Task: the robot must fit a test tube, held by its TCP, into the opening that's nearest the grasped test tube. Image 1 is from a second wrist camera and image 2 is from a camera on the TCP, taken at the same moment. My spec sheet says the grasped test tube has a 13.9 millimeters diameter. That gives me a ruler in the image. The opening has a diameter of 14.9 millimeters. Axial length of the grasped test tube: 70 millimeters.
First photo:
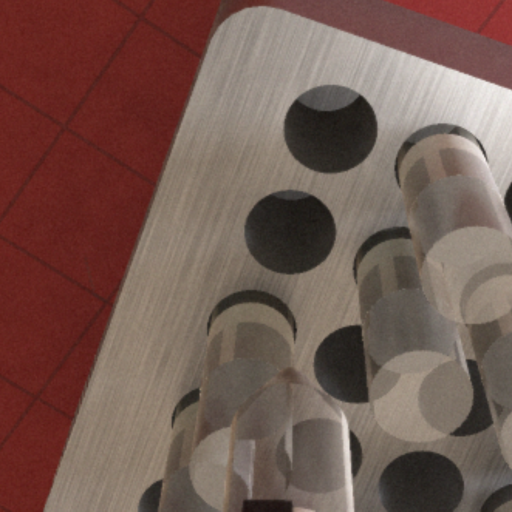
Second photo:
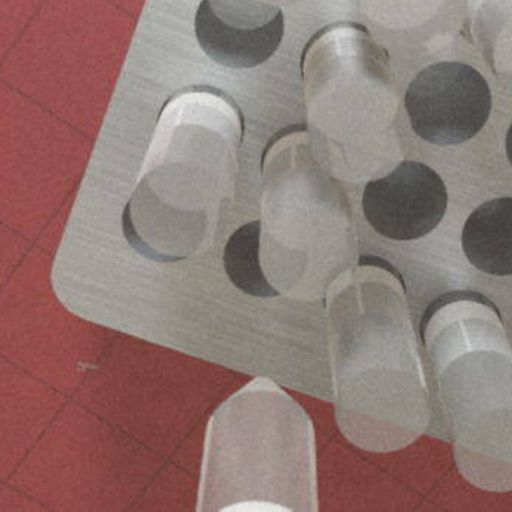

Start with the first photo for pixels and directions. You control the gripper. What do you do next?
It's lined up and straight, so slide it straight in.
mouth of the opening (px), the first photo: (290, 232)
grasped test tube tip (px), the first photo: (290, 379)
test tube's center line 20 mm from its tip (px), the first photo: (288, 474)
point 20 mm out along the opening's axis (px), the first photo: (289, 288)
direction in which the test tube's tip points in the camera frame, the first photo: [-0.01, -0.28, 0.96]
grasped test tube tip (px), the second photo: (261, 387)
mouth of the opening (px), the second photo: (265, 258)
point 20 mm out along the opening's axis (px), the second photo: (263, 309)
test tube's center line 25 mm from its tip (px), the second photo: (257, 499)
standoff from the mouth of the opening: 44.7 mm
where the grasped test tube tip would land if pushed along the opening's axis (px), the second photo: (266, 256)
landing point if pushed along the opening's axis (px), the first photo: (292, 233)
